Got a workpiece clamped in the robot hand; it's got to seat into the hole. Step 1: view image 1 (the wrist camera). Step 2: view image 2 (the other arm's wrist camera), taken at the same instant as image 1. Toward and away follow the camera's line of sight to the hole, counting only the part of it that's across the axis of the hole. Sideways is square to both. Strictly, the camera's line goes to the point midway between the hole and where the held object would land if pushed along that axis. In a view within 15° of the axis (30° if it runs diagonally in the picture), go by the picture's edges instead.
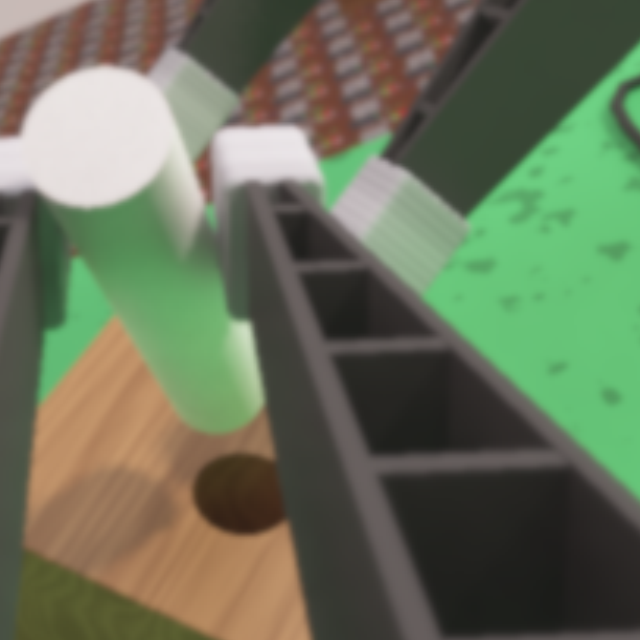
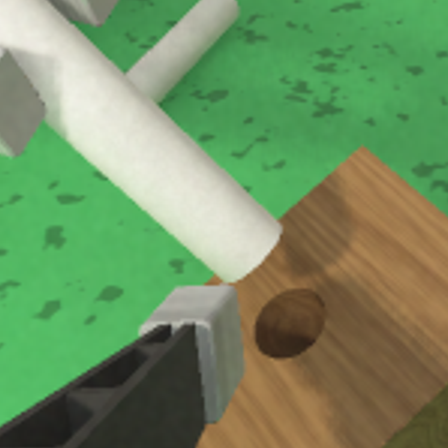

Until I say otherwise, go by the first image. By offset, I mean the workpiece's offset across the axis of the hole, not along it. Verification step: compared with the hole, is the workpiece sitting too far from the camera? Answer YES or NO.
YES
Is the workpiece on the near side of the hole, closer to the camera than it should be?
No
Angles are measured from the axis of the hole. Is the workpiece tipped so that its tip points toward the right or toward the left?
Its tip points toward the right.
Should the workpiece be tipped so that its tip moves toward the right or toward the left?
Its tip should move toward the left.
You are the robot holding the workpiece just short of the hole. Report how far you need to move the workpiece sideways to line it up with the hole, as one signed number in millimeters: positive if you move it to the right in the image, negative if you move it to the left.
+4.1 mm
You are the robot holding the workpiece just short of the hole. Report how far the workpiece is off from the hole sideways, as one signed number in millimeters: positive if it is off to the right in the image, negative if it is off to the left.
-4.1 mm
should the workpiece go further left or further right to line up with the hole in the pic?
further right
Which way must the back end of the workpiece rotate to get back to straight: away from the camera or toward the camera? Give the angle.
Away from the camera, 28°
